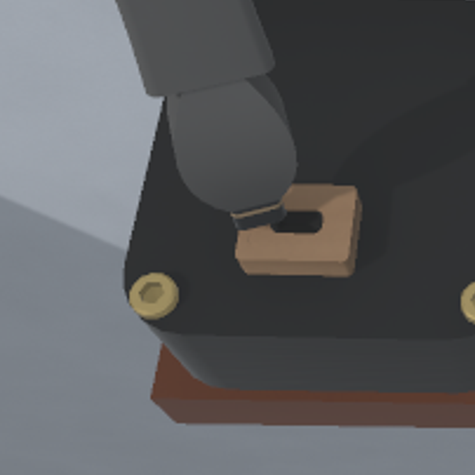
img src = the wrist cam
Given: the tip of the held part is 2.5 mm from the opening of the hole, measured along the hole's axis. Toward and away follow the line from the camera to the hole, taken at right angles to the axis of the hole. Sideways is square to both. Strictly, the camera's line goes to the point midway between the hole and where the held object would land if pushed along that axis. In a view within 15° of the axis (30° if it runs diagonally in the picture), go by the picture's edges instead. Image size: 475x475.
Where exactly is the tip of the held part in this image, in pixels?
[260, 217]
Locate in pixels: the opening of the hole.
[297, 221]
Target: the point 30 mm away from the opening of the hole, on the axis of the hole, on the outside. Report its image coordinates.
[246, 109]
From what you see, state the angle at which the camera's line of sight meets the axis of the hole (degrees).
29 deg
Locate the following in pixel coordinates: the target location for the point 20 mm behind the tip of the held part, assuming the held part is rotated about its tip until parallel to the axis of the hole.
[223, 145]
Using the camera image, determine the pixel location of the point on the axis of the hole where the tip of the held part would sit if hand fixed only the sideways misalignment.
[293, 213]
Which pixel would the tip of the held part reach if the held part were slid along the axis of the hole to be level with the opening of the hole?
[264, 225]
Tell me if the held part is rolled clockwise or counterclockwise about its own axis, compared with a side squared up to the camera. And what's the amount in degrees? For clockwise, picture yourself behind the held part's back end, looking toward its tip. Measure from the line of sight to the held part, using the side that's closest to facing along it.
Clockwise, 4 deg
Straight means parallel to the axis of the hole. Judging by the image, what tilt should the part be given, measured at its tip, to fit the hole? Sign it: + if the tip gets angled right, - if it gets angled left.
4°
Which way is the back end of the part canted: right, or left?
It's canted right.
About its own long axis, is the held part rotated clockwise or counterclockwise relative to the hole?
Counterclockwise
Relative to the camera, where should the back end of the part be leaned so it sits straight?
Toward the camera
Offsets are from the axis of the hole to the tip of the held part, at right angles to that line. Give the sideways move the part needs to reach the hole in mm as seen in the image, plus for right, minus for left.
+4.2 mm
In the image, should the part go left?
No
